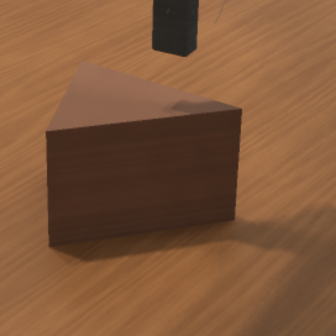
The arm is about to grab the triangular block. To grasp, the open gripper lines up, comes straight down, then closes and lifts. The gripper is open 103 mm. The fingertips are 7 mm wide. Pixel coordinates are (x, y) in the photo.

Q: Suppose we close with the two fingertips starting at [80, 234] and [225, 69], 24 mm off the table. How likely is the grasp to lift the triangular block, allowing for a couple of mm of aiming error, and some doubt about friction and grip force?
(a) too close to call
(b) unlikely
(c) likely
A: a
